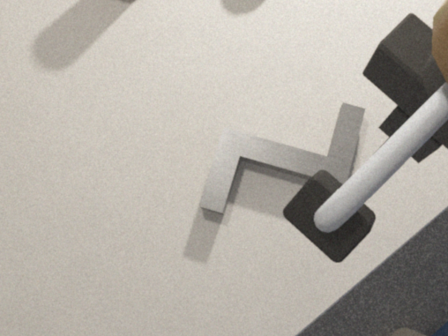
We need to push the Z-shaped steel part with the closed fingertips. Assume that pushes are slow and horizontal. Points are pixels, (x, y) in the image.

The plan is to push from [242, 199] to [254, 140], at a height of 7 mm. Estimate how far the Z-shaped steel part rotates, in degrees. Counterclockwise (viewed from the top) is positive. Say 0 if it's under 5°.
-21
